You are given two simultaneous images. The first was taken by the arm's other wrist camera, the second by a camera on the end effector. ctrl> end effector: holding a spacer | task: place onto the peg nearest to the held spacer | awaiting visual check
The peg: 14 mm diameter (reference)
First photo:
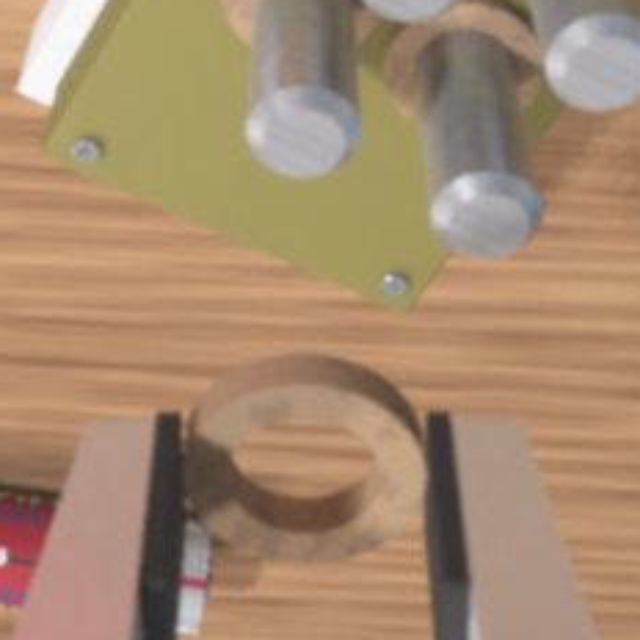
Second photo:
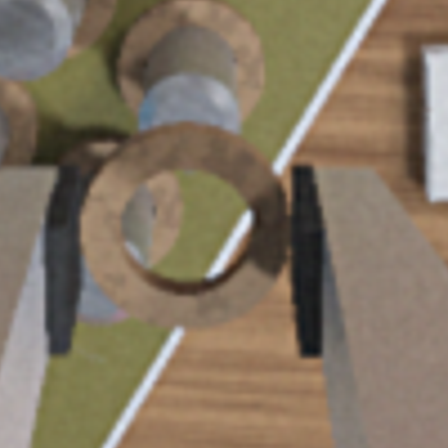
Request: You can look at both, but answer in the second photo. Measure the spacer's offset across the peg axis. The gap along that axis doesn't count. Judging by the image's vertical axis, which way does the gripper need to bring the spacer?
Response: Down
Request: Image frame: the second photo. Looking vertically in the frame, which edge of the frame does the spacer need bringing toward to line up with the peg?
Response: The bottom edge
